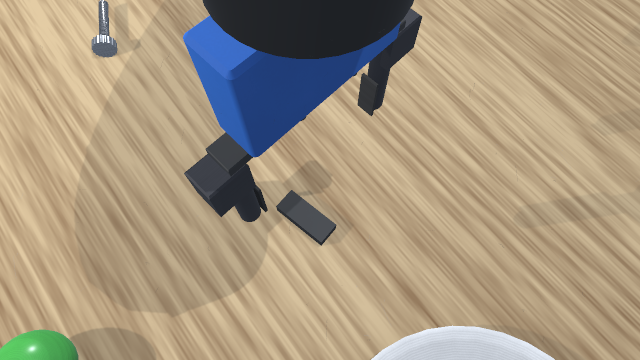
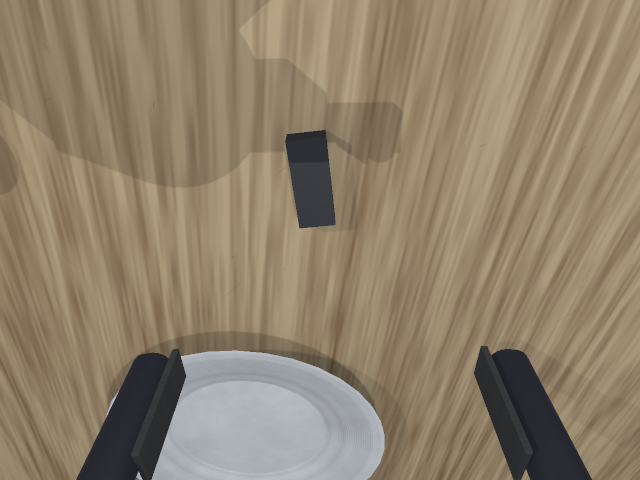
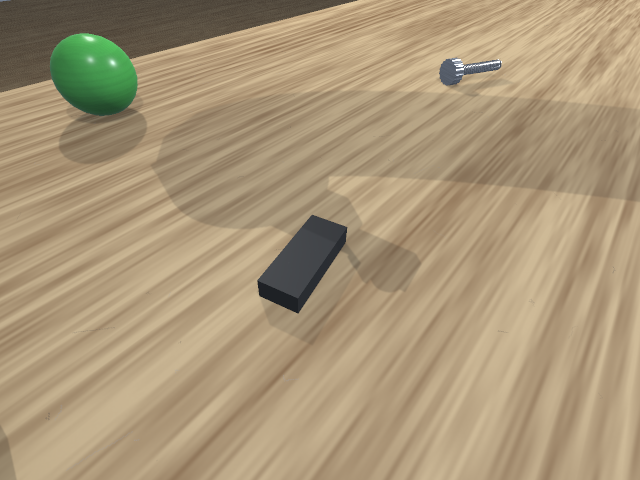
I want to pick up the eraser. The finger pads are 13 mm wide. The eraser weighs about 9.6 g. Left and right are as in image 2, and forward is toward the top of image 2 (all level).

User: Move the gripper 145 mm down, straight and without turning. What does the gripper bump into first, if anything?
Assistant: The table
